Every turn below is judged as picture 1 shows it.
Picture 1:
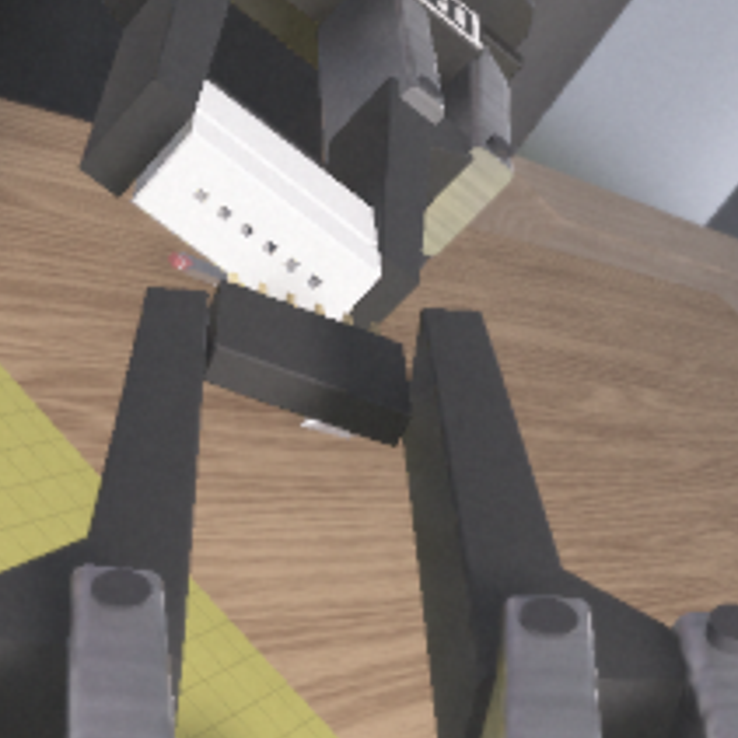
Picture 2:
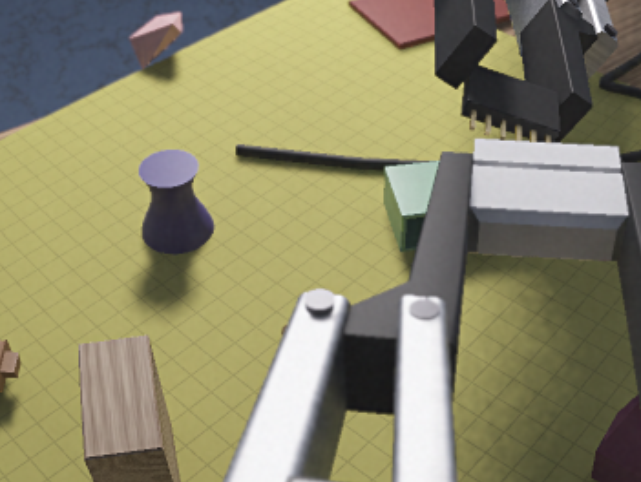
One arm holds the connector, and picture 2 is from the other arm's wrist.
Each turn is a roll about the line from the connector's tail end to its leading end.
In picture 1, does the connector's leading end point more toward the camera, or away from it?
Away
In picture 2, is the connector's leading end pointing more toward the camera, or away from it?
Toward
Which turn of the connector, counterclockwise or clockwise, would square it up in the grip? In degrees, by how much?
Counterclockwise, 16 degrees
